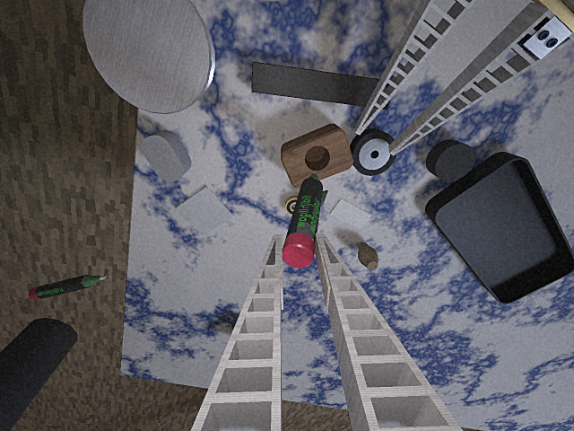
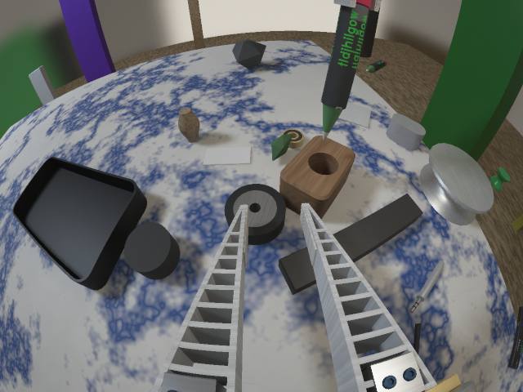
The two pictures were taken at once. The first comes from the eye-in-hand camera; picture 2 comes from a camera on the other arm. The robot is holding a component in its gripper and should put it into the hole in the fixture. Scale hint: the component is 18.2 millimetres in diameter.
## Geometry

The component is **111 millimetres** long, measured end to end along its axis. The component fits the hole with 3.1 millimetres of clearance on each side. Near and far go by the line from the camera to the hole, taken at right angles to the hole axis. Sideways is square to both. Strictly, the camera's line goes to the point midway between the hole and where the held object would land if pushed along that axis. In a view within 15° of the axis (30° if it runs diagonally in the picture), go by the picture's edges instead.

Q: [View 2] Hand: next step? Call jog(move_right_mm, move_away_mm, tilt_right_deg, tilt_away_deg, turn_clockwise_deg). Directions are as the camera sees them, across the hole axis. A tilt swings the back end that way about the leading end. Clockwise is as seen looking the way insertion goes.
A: jog(3.8, -8.4, -4, -13, 0)
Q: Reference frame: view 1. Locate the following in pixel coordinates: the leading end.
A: (314, 172)
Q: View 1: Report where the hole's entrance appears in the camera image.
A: (317, 158)
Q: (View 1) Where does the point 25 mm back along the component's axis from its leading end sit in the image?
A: (312, 185)
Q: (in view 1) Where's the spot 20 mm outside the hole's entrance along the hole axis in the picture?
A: (320, 165)
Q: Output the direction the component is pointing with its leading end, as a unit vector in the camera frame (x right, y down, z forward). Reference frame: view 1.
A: [0.18, -0.56, 0.81]
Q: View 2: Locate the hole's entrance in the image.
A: (323, 163)
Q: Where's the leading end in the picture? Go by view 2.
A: (323, 139)
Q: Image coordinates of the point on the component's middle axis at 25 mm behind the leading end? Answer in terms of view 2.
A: (332, 109)
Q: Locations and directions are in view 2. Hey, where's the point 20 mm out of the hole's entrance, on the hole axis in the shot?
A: (328, 143)
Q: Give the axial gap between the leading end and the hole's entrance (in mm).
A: 16.4
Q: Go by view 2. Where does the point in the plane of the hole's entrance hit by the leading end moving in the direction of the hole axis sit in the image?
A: (320, 155)
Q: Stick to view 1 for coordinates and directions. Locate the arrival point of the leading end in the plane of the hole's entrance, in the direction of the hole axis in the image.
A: (312, 167)
